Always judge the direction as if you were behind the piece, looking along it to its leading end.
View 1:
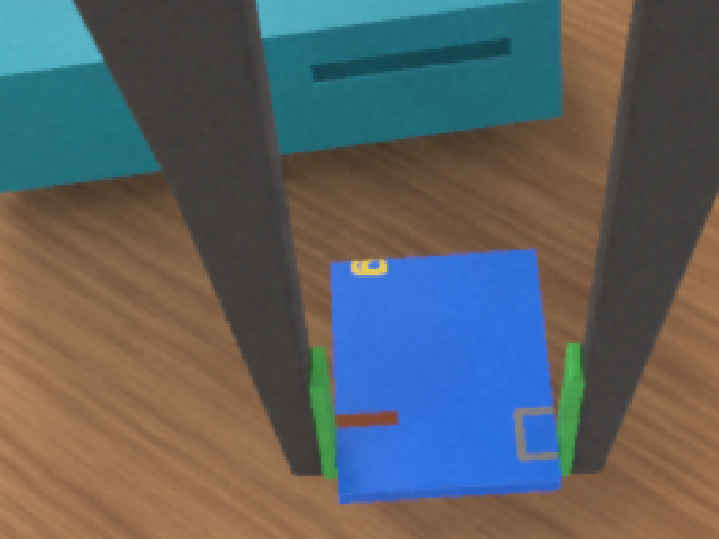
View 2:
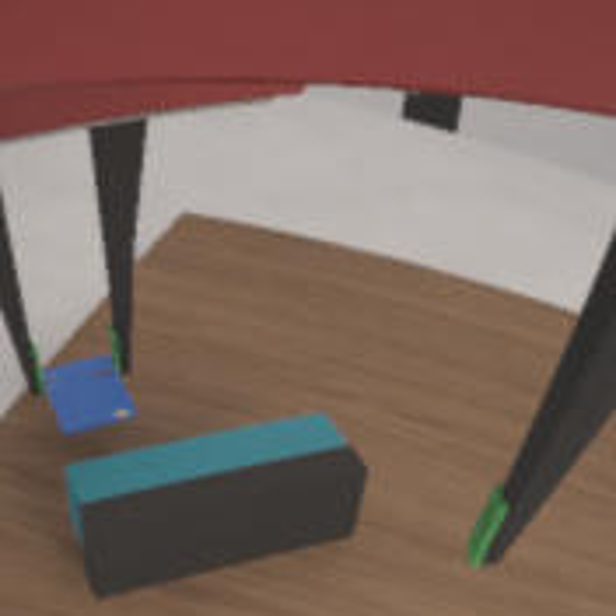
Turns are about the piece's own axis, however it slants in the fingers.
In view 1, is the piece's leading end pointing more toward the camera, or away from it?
Away
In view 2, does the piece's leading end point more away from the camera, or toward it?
Toward
